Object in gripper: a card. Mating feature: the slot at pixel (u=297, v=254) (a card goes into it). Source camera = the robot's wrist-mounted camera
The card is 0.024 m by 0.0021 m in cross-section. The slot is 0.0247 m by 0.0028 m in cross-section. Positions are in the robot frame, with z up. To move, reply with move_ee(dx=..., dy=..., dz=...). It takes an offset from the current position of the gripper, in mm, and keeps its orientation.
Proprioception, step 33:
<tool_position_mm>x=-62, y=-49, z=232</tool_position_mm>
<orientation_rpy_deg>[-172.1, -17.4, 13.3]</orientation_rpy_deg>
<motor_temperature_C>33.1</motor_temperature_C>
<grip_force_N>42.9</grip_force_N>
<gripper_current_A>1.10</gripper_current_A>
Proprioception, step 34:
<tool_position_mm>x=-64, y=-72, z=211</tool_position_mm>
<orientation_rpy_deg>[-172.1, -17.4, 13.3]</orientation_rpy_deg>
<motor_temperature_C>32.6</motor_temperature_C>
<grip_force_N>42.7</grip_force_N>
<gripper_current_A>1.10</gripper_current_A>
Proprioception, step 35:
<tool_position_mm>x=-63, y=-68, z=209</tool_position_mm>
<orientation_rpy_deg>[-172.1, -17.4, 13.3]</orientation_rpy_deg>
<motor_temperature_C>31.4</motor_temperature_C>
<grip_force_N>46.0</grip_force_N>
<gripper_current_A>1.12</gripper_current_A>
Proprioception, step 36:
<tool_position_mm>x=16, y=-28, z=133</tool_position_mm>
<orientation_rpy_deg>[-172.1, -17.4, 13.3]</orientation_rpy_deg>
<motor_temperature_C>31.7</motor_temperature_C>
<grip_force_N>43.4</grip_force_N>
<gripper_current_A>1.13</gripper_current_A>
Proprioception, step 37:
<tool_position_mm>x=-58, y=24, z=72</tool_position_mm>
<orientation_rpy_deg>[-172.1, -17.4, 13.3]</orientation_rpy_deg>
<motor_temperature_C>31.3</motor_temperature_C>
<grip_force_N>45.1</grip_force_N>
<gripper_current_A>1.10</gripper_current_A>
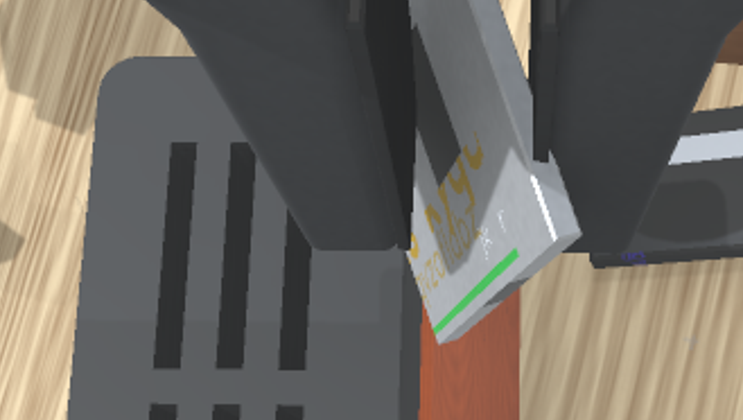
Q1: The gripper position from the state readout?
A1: x=-58, y=24, z=72
